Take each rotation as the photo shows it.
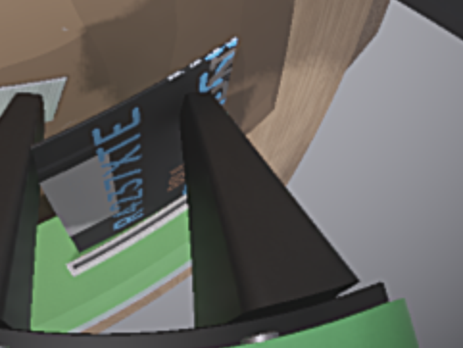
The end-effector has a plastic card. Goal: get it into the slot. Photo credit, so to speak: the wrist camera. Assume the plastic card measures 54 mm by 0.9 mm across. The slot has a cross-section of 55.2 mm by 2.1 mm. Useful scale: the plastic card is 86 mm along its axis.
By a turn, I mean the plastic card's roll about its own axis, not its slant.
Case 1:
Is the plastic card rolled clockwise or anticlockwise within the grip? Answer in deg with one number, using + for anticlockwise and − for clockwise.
29
